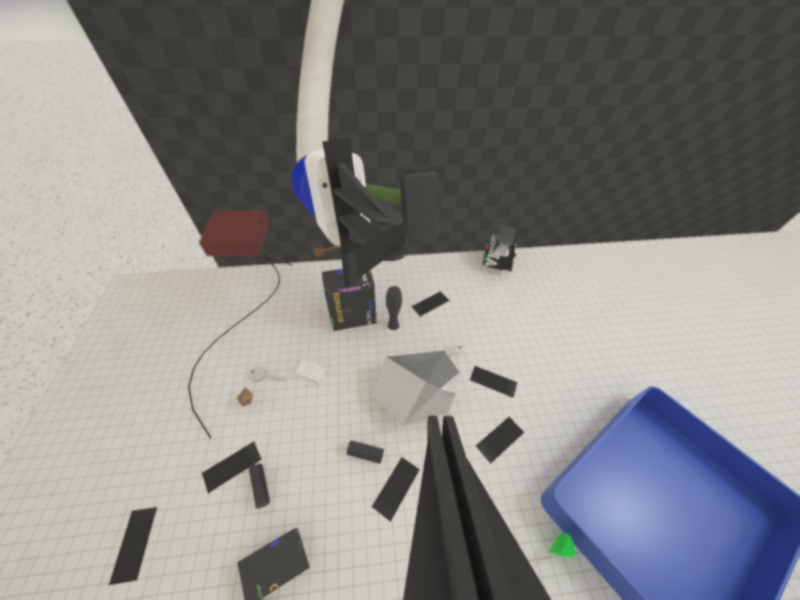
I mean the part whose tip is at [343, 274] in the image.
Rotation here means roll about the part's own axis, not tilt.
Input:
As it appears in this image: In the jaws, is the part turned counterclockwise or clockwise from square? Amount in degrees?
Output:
Clockwise, 18°
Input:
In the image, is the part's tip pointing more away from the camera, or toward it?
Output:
Toward
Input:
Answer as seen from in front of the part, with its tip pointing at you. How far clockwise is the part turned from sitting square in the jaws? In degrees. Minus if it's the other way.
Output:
+18
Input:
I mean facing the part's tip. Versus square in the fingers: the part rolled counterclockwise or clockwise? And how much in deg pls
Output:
Clockwise, 18°
